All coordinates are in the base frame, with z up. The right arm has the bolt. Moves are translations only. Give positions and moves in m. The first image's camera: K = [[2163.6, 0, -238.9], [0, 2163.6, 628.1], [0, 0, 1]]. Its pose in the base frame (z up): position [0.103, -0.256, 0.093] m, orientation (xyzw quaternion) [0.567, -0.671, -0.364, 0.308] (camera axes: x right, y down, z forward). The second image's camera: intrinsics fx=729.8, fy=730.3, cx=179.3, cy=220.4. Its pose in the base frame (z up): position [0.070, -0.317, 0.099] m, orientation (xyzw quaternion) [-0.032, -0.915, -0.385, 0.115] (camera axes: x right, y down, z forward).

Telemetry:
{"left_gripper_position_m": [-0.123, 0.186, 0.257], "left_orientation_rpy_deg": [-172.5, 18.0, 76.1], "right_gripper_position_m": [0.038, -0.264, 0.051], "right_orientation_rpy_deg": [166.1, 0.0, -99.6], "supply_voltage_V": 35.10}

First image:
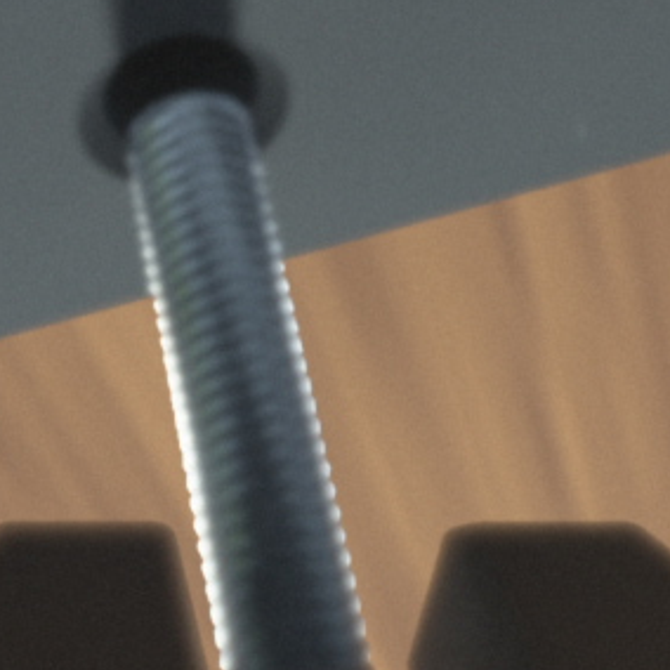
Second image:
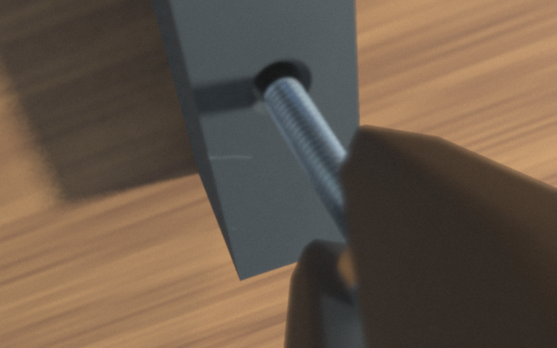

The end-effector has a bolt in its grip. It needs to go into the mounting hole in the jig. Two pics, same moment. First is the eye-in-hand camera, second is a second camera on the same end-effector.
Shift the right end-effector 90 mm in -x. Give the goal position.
[-0.052, -0.264, 0.051]
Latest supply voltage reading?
35.10 V
